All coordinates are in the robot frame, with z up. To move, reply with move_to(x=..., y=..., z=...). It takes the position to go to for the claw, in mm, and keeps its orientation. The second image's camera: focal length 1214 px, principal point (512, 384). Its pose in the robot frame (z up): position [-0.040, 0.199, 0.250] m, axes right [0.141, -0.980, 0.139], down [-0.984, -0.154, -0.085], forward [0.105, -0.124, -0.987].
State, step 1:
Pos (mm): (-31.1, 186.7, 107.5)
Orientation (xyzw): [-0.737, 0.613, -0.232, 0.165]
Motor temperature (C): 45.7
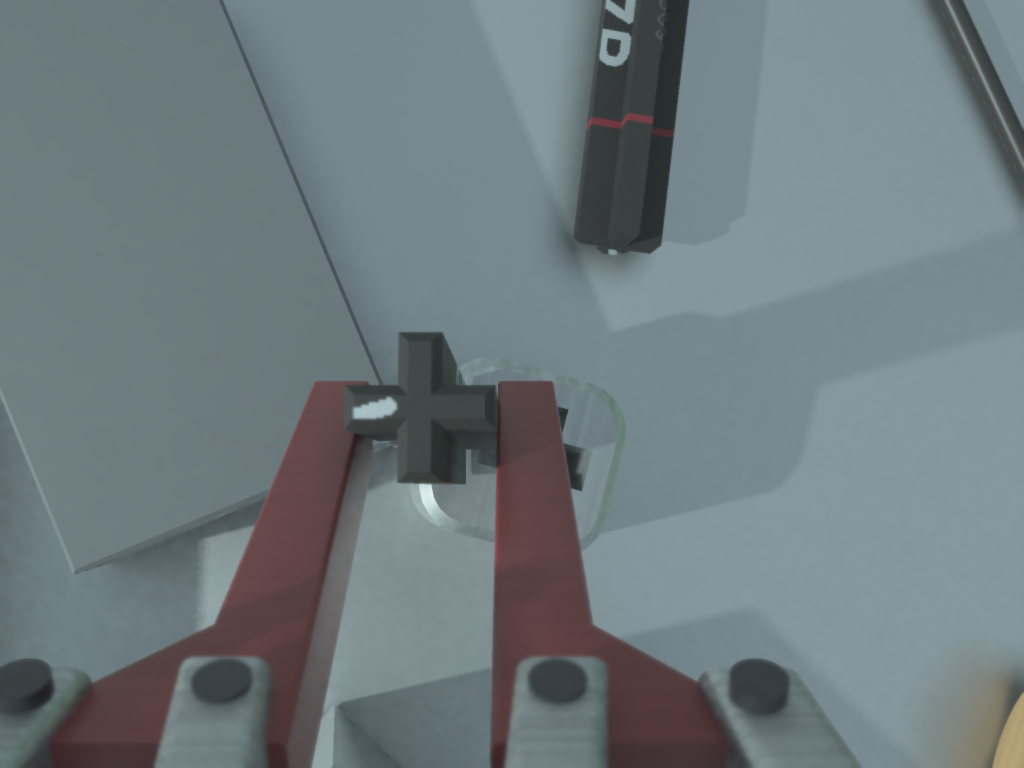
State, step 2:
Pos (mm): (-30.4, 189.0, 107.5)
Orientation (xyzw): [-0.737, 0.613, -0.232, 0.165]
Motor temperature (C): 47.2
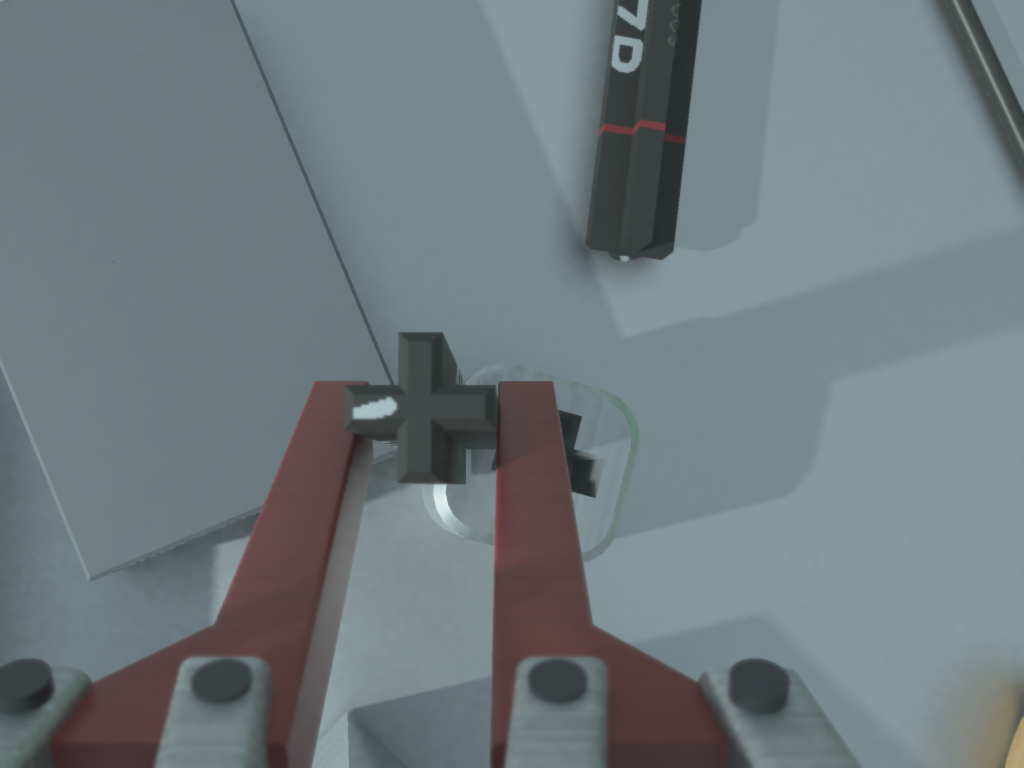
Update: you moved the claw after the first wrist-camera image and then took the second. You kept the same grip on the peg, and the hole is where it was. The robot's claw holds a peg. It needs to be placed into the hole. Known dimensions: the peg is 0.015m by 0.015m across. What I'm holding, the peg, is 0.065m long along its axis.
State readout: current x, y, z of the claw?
(-30.4, 189.0, 107.5)

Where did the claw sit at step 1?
(-31.1, 186.7, 107.5)

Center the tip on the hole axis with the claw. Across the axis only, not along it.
move_to(x=-32.4, y=173.2, z=107.5)

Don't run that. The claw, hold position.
move_to(x=-30.4, y=189.0, z=107.5)

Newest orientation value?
[-0.737, 0.613, -0.232, 0.165]
